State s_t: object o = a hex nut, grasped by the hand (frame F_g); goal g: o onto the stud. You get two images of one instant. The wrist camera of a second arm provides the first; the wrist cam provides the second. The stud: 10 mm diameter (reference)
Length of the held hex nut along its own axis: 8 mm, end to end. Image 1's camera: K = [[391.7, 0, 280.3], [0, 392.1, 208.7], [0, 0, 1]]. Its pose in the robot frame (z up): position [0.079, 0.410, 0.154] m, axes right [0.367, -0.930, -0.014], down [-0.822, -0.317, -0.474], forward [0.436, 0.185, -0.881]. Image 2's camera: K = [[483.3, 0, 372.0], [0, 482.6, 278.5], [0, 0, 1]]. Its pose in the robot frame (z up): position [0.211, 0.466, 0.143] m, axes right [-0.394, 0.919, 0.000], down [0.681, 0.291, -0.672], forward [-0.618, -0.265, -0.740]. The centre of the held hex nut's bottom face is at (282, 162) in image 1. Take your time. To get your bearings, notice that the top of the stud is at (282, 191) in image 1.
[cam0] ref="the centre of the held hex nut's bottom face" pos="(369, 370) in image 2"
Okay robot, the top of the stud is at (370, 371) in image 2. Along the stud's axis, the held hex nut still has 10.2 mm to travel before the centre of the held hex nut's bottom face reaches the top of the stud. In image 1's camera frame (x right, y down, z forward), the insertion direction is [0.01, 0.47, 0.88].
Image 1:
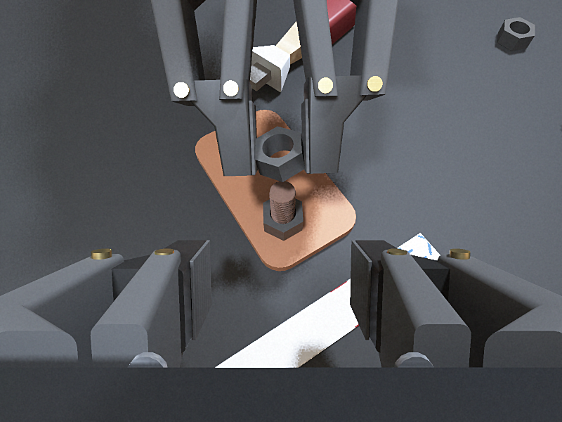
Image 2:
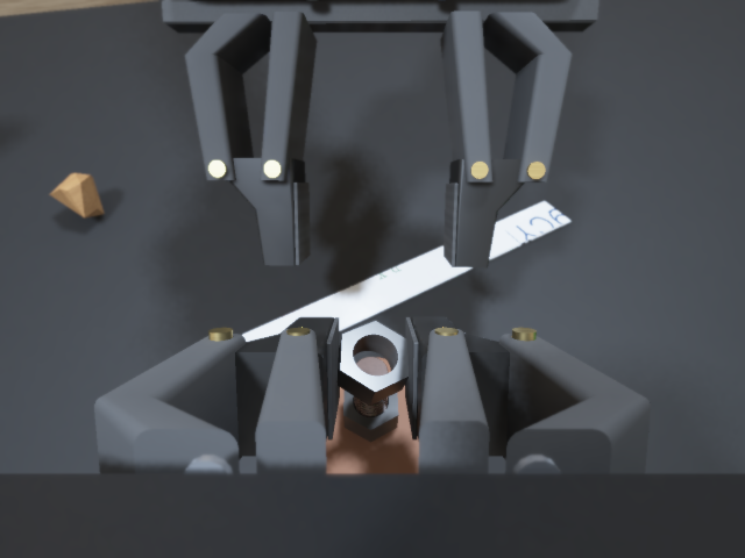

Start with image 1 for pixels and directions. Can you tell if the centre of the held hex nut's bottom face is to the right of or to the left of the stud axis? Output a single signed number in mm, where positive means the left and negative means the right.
0

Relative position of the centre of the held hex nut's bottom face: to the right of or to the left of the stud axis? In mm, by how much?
0 mm

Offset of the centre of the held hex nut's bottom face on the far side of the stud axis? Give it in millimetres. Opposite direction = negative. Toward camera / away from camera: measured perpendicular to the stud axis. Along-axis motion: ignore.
6

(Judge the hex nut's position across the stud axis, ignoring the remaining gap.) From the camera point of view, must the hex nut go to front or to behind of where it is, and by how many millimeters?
To front, 6 mm

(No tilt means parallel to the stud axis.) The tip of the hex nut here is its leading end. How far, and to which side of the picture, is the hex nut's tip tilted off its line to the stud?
10° to the right

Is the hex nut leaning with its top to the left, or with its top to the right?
Top to the left

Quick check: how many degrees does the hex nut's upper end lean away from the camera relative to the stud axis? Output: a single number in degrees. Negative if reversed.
6
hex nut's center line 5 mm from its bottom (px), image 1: (279, 152)
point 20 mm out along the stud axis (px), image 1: (281, 159)
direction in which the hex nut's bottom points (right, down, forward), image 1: [0.18, 0.55, 0.82]
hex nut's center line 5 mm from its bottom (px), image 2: (373, 361)
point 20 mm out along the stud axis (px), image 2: (370, 327)
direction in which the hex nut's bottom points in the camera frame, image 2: [-0.17, 0.58, 0.79]
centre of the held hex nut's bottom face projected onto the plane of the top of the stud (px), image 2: (369, 391)
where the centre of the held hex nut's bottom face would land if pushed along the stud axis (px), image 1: (282, 177)

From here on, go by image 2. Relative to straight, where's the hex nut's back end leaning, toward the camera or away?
It's leaning toward the camera.

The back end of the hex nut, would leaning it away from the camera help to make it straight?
Yes

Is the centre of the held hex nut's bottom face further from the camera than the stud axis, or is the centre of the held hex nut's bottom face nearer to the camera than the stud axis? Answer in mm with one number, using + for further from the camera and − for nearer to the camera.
-6

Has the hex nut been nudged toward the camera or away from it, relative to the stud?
Toward it
